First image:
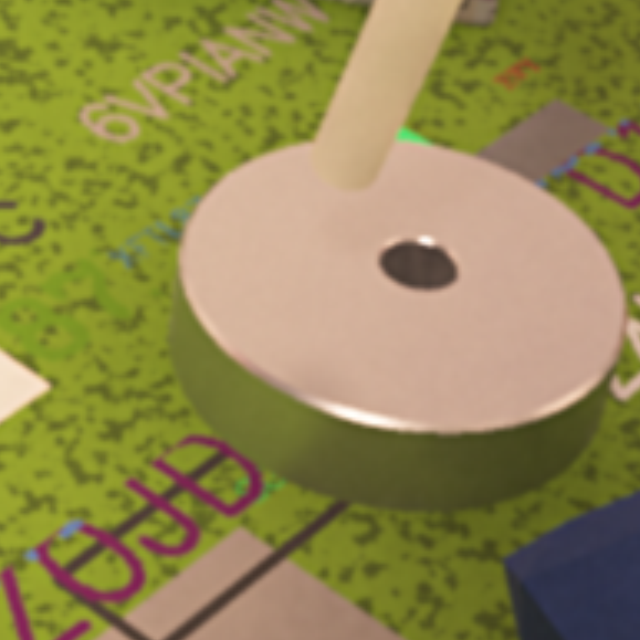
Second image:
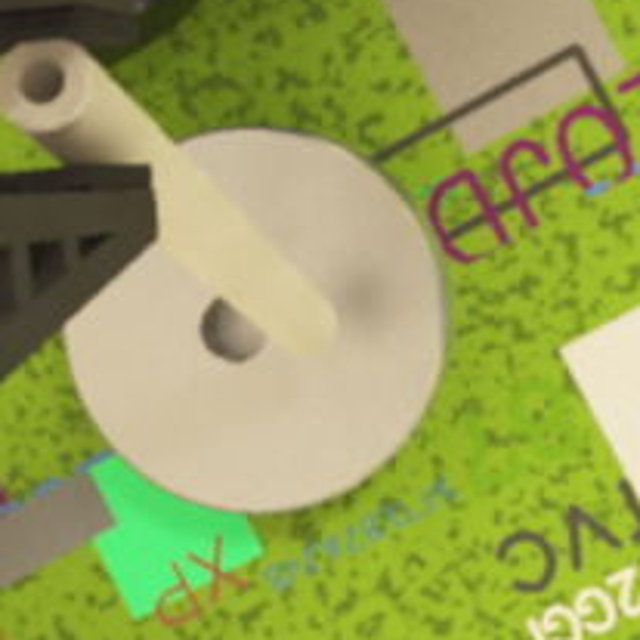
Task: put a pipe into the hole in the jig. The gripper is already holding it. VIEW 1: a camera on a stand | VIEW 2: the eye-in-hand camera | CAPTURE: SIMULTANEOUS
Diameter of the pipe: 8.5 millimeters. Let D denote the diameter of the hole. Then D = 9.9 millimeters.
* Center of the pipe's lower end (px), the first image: (344, 162)
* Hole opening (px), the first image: (419, 263)
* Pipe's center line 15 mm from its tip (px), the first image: (381, 81)
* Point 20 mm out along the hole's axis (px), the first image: (446, 136)
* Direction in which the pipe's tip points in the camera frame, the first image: [-0.22, 0.58, 0.78]
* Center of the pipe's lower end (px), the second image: (306, 325)
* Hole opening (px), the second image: (233, 328)
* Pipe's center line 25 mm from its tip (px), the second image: (263, 285)
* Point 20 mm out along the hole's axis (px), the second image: (200, 340)
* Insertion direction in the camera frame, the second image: [0.14, -0.06, 0.99]
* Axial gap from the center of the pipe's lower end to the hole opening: 20.1 mm
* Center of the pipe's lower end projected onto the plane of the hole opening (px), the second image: (331, 314)
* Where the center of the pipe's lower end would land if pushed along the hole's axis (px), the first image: (320, 292)
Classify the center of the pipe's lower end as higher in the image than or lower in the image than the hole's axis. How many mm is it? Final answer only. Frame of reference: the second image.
Higher, 2.2 mm
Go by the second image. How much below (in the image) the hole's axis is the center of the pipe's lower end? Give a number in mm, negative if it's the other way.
-2.2
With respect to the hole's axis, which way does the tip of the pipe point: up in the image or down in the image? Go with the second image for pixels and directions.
Down
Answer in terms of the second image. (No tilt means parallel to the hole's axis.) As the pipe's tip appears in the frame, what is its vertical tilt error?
Tip tilted down
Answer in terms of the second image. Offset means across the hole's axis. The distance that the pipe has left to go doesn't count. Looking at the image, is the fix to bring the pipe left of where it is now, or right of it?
The fix is to bring it left.
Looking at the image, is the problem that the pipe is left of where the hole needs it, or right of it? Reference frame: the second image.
It's right of it.
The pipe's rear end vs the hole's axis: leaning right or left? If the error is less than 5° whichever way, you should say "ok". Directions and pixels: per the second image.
ok
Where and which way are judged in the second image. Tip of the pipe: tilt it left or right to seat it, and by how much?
Left by 2°
